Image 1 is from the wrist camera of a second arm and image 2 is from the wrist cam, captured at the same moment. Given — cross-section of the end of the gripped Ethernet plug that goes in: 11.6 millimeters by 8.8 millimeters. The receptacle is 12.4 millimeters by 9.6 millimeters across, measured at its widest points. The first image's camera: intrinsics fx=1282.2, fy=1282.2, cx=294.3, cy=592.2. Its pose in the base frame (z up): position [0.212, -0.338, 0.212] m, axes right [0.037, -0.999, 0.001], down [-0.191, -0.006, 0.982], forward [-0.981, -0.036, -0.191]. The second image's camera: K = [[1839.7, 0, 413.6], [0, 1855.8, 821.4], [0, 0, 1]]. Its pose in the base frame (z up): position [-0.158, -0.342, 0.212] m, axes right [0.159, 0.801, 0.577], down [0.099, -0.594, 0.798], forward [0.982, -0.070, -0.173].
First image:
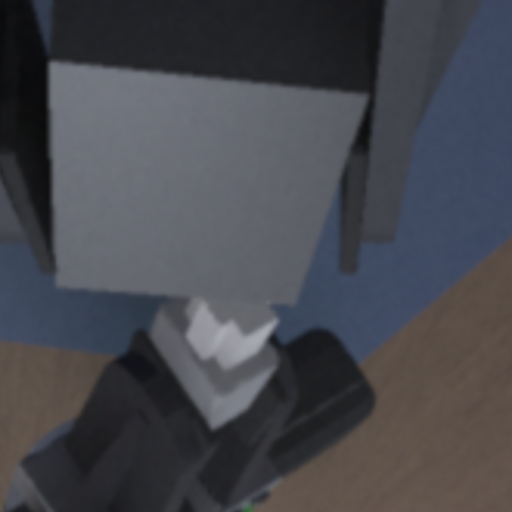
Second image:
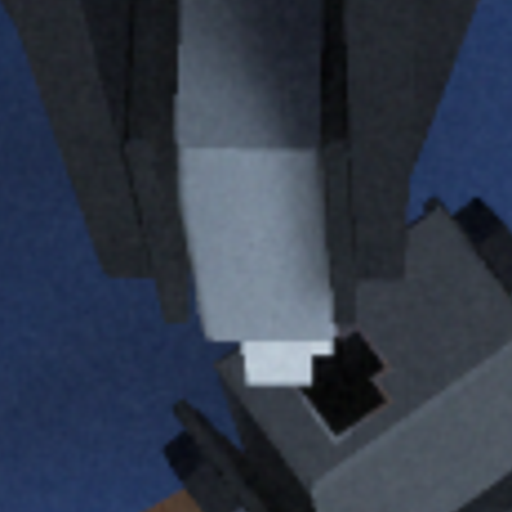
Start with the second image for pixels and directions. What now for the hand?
Tilt the gripped Ethernet plug's rear end 3° to the left and 6° toward the viewer, pivoting on its tip. Turn it 37° anticlockwise, as seen from its rear end. Move the gripped Ethernet plug 4.4 mm to the right and 1.1 mm away from the viewer. Then slide it straight in.
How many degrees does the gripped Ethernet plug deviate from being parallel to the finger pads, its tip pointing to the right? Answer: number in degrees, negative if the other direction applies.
0
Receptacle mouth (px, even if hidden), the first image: (224, 238)
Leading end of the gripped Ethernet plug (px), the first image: (240, 297)
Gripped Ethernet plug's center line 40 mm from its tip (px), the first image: (193, 382)
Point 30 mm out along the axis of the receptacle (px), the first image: (204, 333)
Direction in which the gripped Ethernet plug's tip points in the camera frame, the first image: [0.26, -0.17, -0.95]
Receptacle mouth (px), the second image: (330, 377)
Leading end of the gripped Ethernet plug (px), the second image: (281, 334)
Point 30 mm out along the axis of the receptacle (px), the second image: (311, 268)
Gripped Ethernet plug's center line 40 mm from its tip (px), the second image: (254, 100)
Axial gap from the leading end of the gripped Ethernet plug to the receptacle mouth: 18.2 mm
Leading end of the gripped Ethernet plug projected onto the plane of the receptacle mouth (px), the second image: (295, 395)
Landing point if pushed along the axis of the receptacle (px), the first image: (256, 236)
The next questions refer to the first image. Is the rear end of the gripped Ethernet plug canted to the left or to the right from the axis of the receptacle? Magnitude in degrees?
Left, 6°
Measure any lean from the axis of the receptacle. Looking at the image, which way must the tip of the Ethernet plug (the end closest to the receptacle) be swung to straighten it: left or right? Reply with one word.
left
